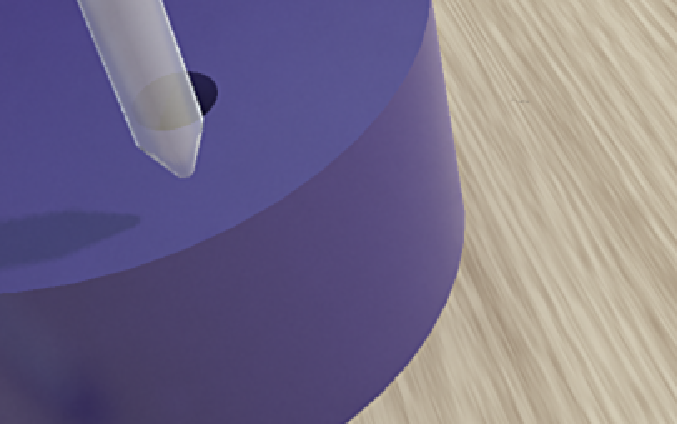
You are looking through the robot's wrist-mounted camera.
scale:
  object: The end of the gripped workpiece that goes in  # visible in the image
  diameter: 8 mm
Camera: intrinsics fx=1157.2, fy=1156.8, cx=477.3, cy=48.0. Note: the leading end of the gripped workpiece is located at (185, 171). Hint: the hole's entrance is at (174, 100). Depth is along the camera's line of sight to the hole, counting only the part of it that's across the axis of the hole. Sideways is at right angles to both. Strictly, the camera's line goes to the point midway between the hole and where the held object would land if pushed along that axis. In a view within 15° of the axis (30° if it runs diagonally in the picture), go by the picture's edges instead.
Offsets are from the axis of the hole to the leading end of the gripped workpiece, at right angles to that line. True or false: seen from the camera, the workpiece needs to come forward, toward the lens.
False

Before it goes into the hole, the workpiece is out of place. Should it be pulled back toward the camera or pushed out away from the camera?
Pushed out

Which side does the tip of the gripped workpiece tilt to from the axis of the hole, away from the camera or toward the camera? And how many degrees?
0°
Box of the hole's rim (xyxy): [131, 71, 217, 130]
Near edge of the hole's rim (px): (184, 126)
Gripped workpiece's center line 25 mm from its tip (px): (123, 10)
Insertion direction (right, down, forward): [0.10, 0.76, 0.64]
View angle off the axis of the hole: 51°
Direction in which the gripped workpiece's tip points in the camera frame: [0.10, 0.76, 0.65]
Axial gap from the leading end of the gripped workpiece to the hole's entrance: 6.8 mm
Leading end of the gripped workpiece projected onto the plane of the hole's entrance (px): (199, 209)
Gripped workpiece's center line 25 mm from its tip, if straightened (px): (124, 9)
